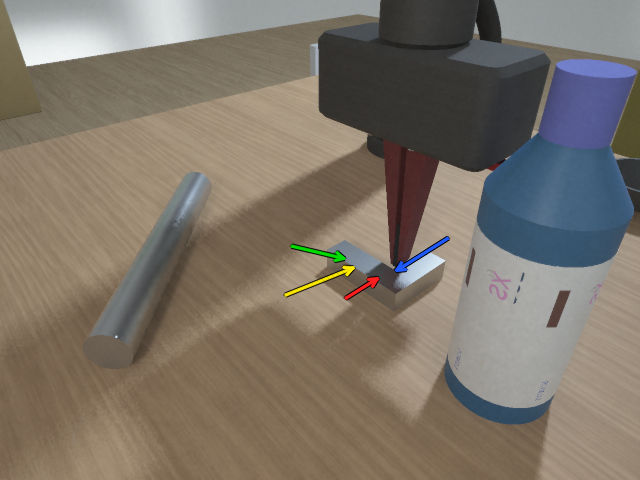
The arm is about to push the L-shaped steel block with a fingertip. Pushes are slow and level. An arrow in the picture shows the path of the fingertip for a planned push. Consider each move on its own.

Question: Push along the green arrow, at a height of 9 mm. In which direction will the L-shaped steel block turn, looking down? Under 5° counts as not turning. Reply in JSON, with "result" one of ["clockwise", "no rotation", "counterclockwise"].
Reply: {"result": "no rotation"}

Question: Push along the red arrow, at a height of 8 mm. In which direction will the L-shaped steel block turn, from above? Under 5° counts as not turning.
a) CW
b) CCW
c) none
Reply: c
